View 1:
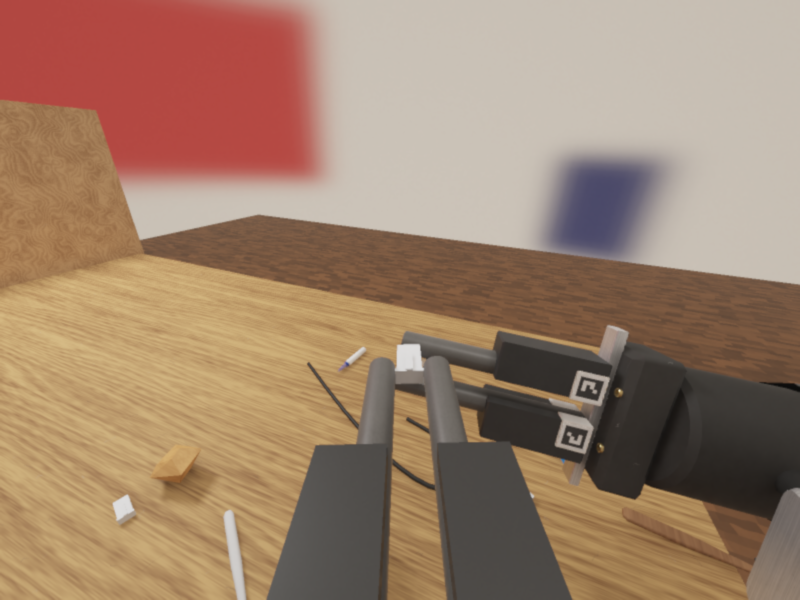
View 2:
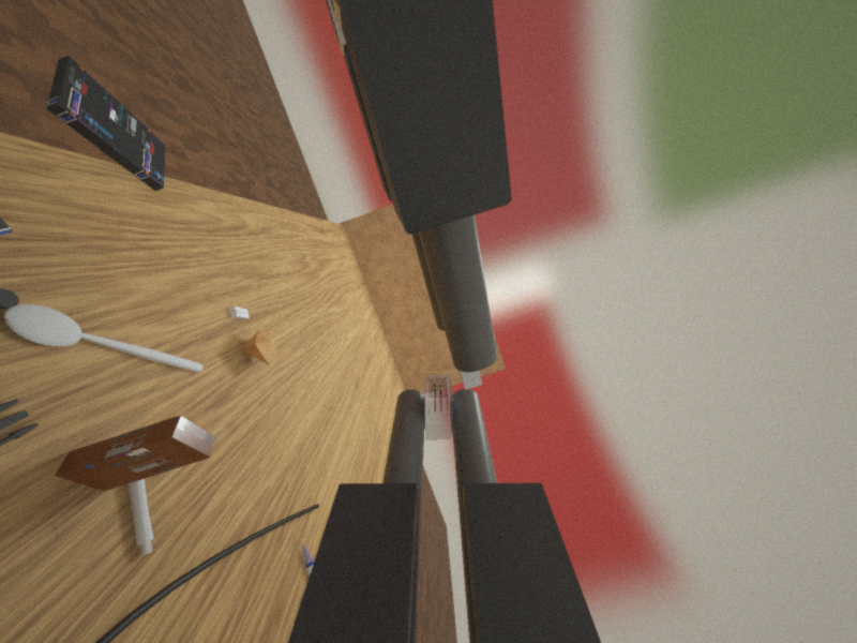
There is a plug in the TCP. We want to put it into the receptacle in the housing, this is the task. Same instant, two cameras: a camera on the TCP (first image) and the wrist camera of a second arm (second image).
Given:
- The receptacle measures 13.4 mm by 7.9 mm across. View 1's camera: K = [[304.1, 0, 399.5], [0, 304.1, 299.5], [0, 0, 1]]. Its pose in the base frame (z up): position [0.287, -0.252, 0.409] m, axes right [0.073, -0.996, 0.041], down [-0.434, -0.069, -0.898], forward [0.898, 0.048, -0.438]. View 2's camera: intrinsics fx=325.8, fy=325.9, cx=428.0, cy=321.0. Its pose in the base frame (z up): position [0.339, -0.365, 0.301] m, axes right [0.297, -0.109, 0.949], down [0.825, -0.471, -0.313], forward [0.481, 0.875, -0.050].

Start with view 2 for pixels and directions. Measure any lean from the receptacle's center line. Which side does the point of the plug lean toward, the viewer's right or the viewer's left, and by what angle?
The viewer's right, 12°

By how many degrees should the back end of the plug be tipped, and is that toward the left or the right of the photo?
12°, toward the right.

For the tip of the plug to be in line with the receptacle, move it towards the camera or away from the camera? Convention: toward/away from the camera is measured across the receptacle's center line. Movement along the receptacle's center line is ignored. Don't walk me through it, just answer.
towards

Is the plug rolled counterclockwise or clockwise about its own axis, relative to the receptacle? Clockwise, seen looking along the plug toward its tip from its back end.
counterclockwise

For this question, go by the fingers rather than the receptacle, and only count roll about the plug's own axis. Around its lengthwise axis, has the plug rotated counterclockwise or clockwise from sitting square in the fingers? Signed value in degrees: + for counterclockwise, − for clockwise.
0

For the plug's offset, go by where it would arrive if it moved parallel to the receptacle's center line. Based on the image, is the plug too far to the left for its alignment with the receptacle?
No

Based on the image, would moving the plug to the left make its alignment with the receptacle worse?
No
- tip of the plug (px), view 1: [408, 349]
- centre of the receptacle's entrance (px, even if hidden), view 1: [412, 372]
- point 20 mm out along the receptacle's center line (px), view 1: [411, 387]
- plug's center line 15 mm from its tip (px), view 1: [409, 364]
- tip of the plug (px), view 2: [469, 377]
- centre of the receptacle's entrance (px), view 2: [437, 387]
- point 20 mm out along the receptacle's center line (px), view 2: [437, 348]
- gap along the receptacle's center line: 1.2 mm
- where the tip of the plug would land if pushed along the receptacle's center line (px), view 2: [469, 379]
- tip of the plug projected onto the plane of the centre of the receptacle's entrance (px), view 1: [408, 349]
